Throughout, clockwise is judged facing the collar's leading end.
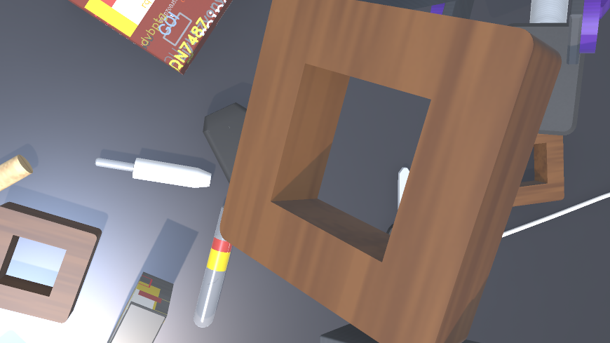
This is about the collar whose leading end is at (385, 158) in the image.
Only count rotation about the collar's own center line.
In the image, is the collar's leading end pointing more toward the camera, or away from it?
away
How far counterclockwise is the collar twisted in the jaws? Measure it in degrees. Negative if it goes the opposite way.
18
